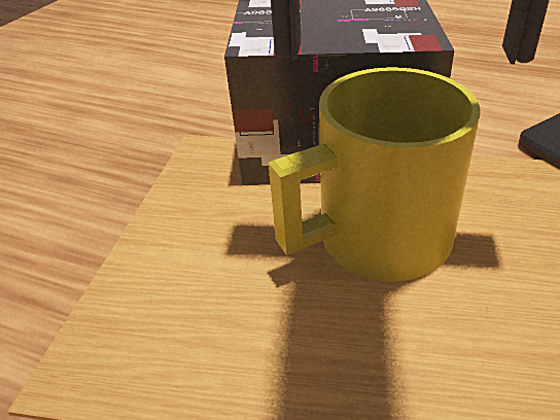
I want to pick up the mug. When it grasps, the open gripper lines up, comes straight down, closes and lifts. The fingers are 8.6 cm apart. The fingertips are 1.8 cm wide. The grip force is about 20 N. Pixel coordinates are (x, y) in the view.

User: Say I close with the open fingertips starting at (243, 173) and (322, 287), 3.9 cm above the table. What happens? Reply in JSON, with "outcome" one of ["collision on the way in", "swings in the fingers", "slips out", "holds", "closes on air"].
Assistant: {"outcome": "holds"}
